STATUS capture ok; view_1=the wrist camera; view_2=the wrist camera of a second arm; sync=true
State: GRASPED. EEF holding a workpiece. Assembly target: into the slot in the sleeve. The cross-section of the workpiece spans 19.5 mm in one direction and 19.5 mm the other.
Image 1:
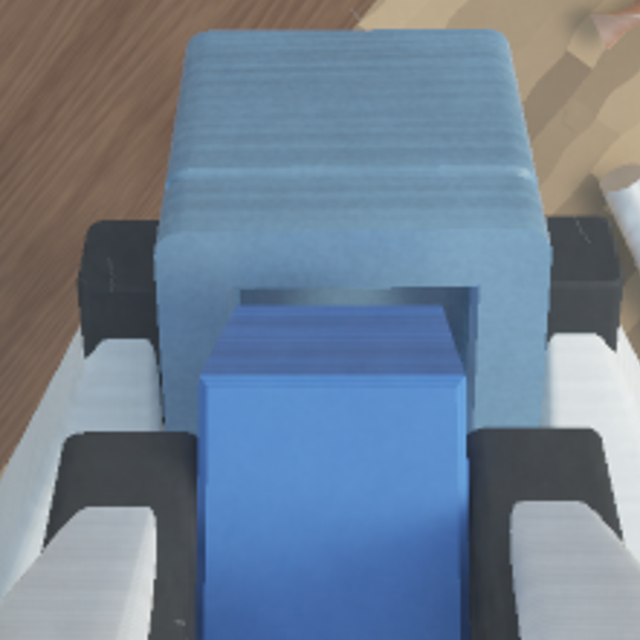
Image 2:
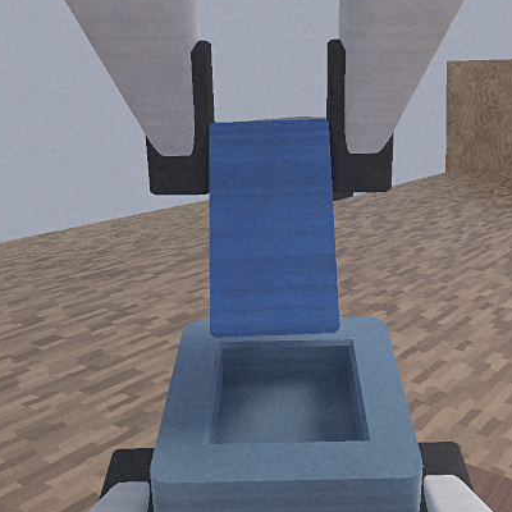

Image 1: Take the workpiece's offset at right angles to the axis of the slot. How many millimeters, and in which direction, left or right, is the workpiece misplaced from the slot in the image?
1.4 mm, left
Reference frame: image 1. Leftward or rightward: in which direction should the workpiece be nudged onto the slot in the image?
Rightward
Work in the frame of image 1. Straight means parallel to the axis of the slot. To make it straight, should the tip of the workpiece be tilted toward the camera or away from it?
The tip should be tilted 34° toward the camera.
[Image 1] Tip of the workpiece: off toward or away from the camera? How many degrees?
Away, 34°
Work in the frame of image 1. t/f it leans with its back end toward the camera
true
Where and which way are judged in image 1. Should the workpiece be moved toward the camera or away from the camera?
away from the camera
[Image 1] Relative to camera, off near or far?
Near
